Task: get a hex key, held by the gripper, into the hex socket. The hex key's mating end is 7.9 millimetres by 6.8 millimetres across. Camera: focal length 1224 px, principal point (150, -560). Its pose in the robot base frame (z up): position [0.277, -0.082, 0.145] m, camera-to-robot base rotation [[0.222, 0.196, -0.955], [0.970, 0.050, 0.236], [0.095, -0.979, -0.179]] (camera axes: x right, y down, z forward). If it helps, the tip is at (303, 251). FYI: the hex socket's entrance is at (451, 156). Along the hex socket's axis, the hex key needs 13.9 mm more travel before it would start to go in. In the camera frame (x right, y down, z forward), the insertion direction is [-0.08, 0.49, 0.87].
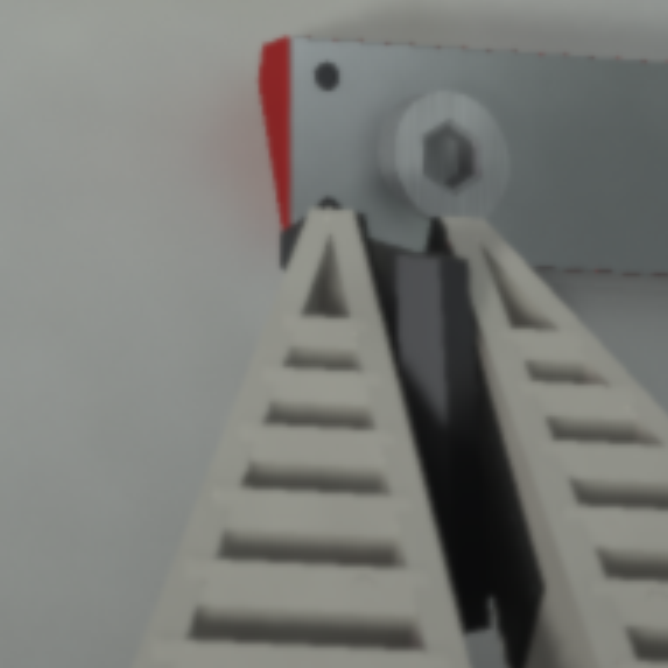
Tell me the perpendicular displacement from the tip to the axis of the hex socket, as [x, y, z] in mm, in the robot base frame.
[-2.7, 26.4, 9.3]
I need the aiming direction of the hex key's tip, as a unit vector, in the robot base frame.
[-0.75, 0.15, -0.64]
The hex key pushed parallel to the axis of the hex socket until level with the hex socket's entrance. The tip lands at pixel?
(285, 243)
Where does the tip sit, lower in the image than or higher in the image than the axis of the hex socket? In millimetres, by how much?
Lower, 11 mm
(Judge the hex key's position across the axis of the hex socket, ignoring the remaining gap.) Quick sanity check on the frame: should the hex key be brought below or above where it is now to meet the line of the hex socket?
Above
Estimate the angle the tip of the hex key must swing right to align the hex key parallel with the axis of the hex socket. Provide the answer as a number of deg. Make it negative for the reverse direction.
0
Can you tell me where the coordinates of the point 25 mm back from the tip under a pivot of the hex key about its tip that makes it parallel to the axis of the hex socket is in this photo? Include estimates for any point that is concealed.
(344, 268)
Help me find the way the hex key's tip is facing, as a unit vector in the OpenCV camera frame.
[-0.08, 0.49, 0.87]
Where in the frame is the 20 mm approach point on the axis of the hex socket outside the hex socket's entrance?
(495, 159)
